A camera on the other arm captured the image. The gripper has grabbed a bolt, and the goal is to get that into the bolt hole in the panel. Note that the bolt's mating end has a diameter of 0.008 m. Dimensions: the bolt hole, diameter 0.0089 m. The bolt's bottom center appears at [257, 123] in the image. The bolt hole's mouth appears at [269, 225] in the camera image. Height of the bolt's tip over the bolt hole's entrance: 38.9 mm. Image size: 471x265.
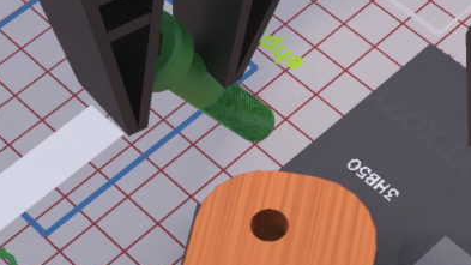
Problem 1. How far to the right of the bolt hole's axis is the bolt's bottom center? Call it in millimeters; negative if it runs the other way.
-2.9
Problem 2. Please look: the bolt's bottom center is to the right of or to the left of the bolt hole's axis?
Left
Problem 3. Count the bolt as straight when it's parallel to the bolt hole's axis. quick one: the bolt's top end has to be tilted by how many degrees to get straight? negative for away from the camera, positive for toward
-22°
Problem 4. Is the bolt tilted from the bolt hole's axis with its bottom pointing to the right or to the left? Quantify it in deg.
Right, 21°
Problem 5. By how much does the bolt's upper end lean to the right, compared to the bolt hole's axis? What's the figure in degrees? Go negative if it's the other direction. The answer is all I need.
-21
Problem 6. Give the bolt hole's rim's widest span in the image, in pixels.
39 px
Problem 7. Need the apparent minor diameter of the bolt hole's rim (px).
33 px
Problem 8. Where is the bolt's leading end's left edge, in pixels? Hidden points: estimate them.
[239, 125]
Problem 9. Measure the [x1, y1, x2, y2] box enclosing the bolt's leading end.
[239, 104, 275, 142]
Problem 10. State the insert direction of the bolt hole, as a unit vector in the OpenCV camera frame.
[0.03, 0.44, 0.90]
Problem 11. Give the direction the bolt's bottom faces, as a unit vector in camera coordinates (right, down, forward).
[0.40, 0.08, 0.91]
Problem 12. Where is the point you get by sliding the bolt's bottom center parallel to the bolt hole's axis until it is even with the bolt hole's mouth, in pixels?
[256, 227]
